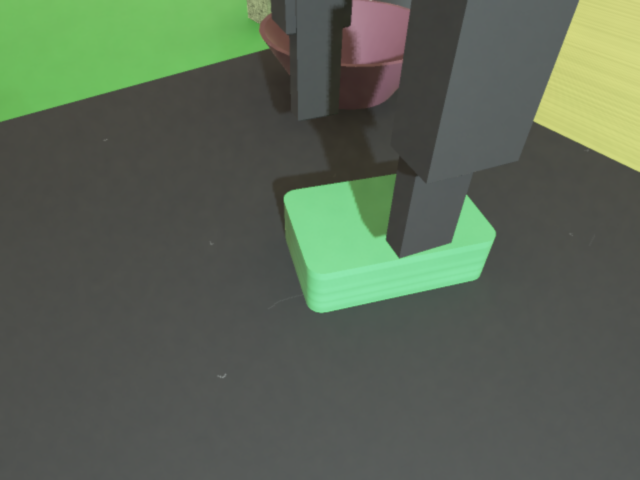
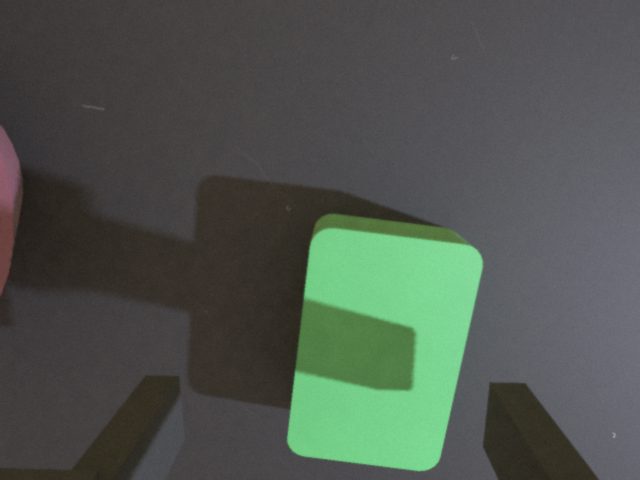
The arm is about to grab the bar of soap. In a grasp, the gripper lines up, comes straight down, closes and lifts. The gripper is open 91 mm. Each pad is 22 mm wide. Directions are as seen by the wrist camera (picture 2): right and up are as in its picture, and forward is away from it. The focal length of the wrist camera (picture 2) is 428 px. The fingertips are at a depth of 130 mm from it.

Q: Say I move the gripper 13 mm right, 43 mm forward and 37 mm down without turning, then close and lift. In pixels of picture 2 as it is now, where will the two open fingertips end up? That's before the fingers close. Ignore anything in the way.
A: (250, 455) and (477, 461)

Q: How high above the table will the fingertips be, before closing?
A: 8 mm

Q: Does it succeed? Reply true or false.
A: false
